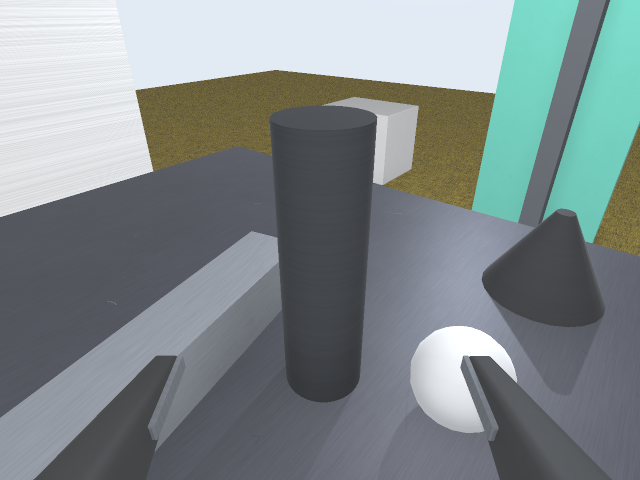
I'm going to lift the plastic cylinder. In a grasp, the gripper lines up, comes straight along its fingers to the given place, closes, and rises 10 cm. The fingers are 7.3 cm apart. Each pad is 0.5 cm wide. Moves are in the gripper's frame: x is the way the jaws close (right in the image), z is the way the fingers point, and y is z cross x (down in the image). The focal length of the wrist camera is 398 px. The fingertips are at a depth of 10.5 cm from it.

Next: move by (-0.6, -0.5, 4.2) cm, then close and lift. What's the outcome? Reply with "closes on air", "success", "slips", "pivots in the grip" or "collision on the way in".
success

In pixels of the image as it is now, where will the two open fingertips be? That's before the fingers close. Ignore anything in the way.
(200, 258) and (409, 258)
